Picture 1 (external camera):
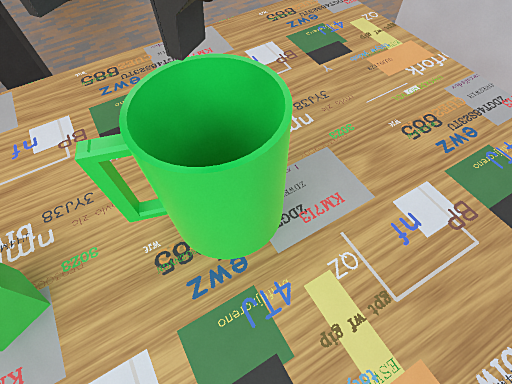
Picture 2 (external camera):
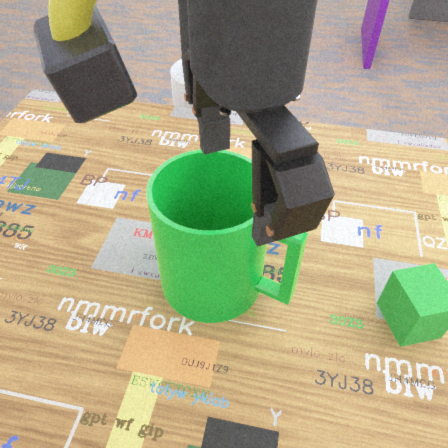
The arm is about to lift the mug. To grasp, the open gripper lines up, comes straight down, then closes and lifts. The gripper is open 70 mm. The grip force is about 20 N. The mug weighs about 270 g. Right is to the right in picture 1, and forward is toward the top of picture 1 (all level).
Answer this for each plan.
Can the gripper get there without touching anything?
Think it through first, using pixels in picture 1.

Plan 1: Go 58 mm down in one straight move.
Path of the gripper's tip: (112, 25) to (155, 124)
Height above the table: 136 mm to 78 mm
Nothing is in the way.
Answer: Yes
